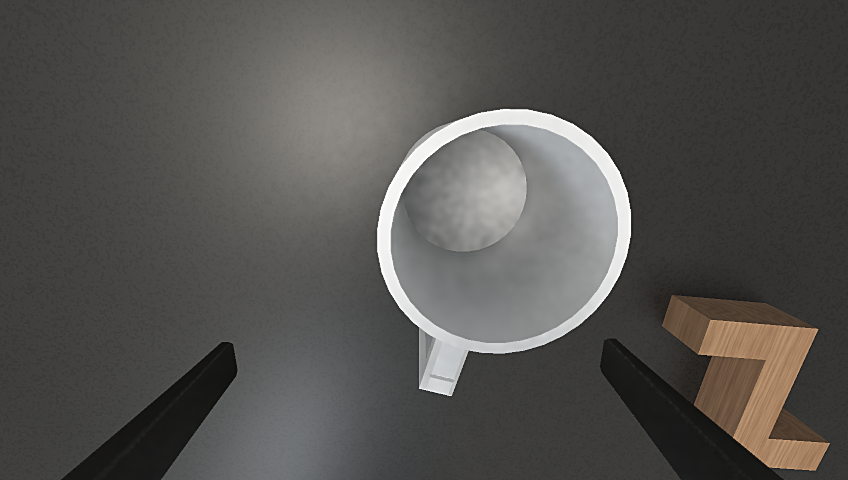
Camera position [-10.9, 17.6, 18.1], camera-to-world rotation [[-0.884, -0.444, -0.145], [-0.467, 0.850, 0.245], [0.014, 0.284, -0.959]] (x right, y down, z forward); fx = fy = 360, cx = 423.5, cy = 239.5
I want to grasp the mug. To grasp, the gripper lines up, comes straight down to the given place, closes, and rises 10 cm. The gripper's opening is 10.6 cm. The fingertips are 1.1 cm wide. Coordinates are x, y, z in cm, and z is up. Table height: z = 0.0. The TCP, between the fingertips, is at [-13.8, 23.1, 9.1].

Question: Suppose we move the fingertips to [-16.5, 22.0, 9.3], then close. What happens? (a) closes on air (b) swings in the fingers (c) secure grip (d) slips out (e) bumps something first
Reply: a
